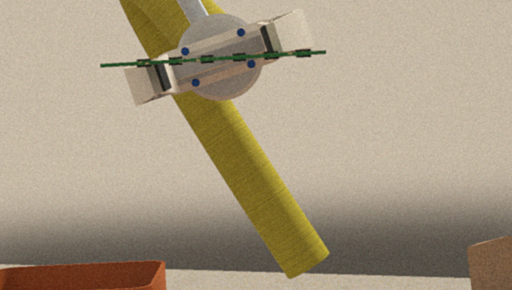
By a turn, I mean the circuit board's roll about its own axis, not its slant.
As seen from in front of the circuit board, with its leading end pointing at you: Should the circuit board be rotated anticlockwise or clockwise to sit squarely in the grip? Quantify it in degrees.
anticlockwise, 15 degrees
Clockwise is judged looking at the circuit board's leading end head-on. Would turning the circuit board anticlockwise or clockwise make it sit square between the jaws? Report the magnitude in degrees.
anticlockwise, 15 degrees
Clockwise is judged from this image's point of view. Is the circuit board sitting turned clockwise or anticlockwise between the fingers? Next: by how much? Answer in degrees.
clockwise, 15 degrees
